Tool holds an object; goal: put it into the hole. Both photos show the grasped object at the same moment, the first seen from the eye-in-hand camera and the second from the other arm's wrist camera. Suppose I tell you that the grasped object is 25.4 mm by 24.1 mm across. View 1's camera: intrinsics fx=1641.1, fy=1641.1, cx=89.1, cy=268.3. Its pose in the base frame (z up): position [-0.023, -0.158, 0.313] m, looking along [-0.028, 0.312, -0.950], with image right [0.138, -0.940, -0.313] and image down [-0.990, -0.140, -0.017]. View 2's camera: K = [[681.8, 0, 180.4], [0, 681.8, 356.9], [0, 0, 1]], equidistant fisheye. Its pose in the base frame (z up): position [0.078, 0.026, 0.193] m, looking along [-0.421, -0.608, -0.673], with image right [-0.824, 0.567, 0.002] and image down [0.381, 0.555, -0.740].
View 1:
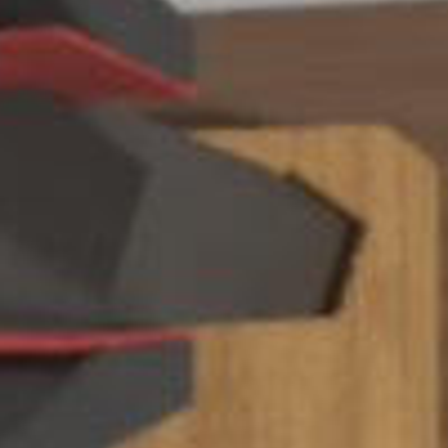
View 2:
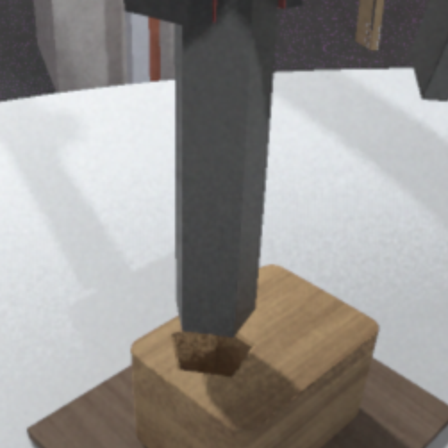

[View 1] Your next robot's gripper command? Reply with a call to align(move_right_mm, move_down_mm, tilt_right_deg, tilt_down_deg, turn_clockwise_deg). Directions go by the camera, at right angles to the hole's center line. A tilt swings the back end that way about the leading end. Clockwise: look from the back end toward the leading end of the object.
align(0.1, -0.1, 0, 0, 0)
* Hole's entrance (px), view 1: (285, 251)
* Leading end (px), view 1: (265, 249)
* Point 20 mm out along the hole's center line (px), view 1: (259, 247)
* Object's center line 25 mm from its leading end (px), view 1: (227, 244)
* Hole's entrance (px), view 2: (211, 348)
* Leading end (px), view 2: (213, 312)
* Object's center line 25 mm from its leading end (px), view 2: (215, 243)
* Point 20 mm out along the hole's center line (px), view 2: (213, 299)
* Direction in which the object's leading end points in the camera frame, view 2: [0.00, 0.74, 0.67]
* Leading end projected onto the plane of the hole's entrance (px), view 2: (211, 348)
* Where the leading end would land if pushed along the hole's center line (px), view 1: (284, 252)
